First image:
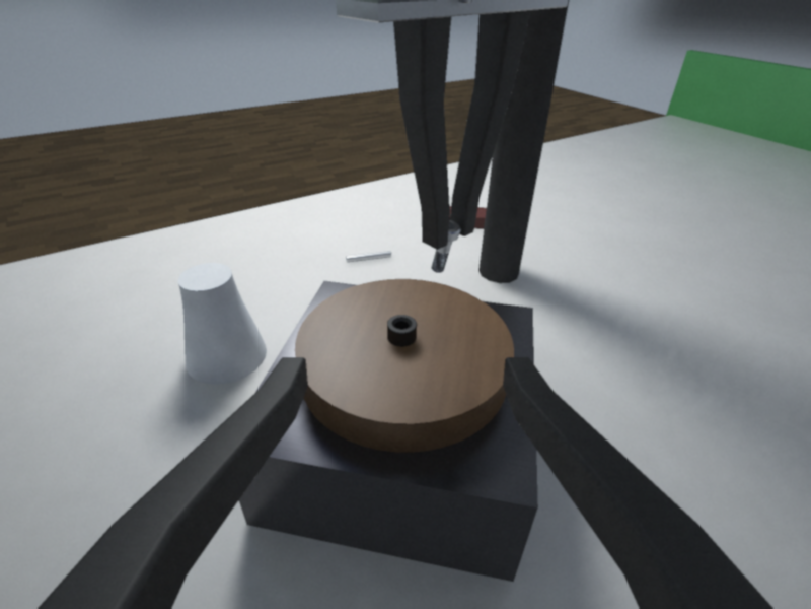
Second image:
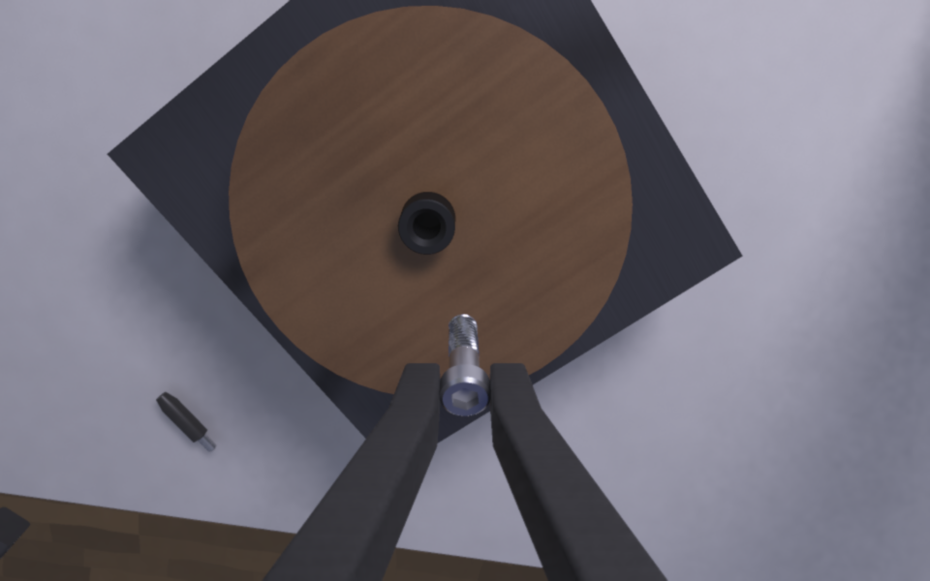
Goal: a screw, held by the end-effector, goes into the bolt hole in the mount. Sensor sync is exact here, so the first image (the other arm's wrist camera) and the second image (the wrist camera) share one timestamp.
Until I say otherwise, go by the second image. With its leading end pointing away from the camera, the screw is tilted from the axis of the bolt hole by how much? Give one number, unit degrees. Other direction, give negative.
-11.6
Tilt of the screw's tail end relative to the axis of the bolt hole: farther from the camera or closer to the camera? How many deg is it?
11.6° farther
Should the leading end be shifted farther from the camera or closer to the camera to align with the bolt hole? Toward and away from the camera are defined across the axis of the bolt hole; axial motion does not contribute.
closer
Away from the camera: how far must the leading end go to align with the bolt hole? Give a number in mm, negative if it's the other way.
-14.5
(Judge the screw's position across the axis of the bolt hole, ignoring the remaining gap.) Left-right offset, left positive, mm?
-13.5 mm
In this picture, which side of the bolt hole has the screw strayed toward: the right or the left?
It has strayed toward the right.
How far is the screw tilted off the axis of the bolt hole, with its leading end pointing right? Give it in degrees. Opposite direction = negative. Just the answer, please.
-2.4
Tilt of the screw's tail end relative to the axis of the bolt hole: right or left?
right
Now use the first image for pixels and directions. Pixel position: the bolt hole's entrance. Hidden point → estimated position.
(402, 323)
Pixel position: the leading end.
(437, 269)
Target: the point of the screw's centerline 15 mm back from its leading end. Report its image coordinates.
(443, 248)
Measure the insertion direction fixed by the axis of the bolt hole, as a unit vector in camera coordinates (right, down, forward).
[-0.02, 0.81, 0.59]
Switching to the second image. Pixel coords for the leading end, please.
(462, 325)
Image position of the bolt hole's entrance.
(426, 227)
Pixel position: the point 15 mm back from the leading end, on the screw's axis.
(464, 359)
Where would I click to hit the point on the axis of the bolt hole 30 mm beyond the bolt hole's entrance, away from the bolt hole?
(420, 256)
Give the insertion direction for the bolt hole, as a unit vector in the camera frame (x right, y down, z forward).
[0.00, -0.36, 0.93]
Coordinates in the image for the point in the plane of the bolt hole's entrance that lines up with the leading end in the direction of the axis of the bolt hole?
(463, 273)
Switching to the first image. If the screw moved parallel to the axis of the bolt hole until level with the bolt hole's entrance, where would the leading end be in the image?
(433, 326)
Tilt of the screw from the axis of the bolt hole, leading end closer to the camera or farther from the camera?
farther
